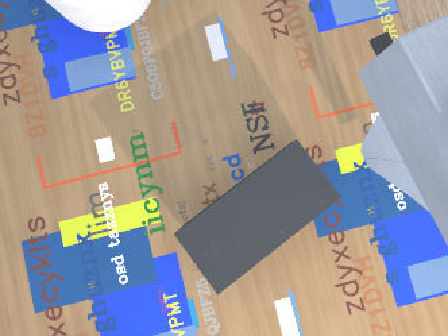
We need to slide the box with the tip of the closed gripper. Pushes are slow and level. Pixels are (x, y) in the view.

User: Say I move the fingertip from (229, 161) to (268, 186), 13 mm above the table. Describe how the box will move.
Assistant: It slides, and turns clockwise by about 25° (seen from above).
